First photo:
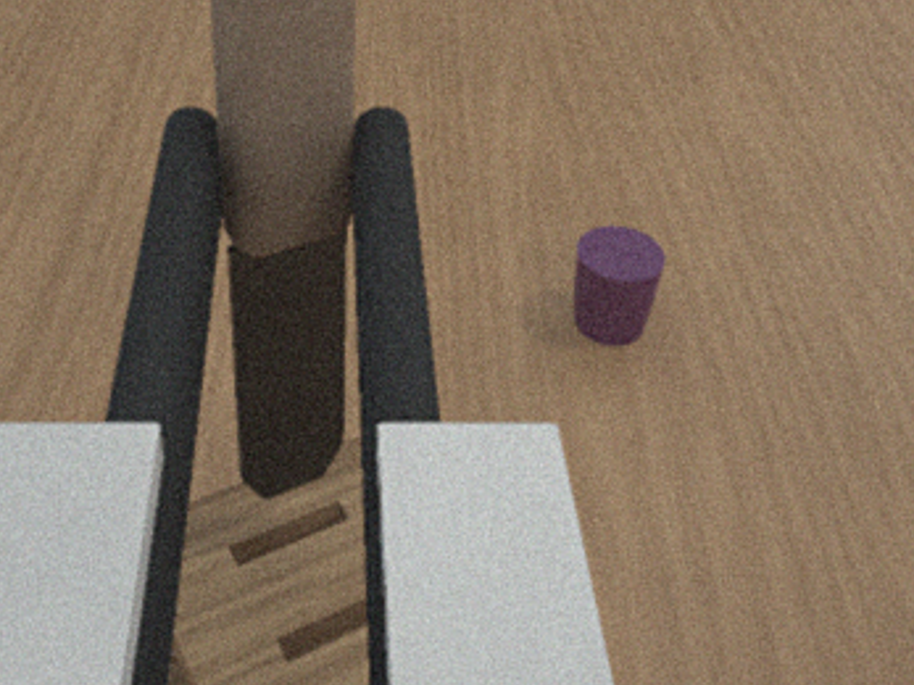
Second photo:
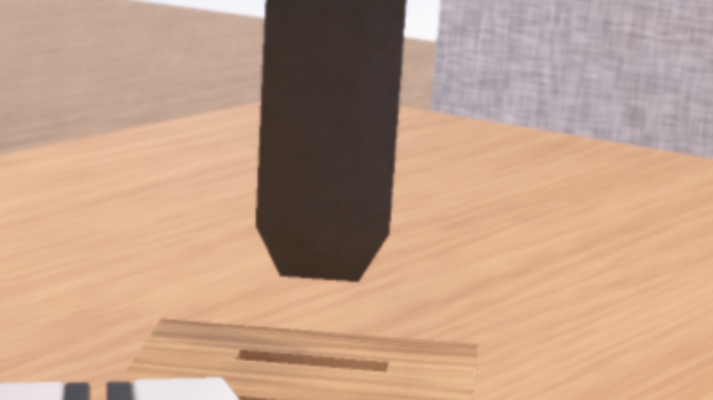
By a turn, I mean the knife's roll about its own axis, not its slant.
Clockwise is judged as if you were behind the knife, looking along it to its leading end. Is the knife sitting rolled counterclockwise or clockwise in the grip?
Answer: Counterclockwise

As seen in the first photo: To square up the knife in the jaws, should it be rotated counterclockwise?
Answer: No

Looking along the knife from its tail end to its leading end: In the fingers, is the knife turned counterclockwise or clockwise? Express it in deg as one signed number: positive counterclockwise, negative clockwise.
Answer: 27
